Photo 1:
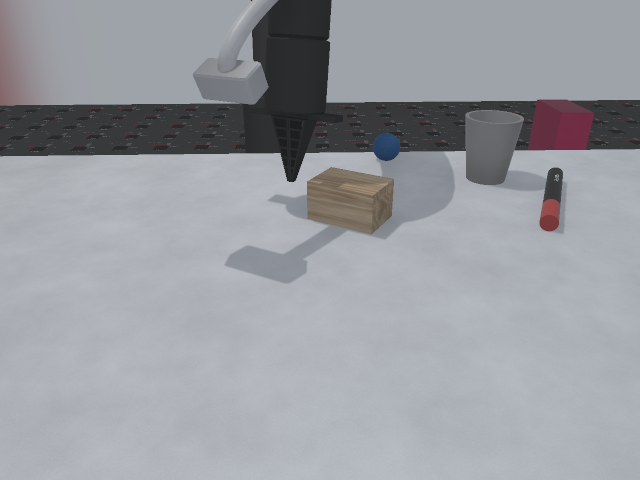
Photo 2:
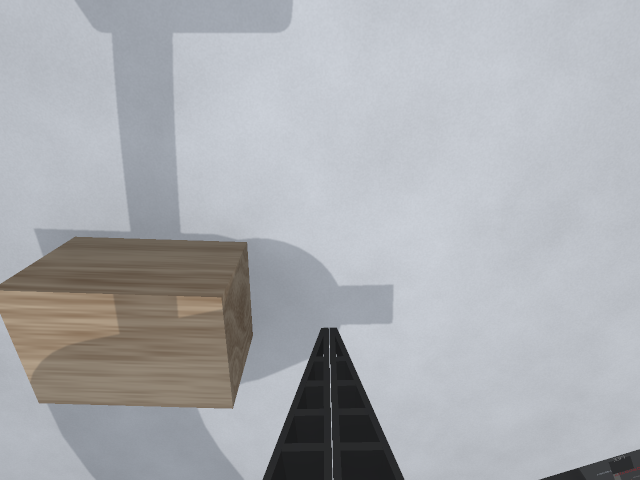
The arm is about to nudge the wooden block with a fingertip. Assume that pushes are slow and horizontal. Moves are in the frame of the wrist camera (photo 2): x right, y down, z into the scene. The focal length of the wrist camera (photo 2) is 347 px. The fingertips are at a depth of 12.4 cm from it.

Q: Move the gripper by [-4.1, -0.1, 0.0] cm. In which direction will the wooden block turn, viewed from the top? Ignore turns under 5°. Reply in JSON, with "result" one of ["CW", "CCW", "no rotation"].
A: {"result": "no rotation"}

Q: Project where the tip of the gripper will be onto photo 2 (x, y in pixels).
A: [214, 330]

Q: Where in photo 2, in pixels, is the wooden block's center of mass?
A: [149, 317]

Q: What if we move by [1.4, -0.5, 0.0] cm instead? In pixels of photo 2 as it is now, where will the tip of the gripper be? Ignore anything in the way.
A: [368, 319]

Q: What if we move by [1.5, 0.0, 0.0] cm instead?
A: [369, 334]

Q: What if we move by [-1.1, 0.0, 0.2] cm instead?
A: [299, 332]
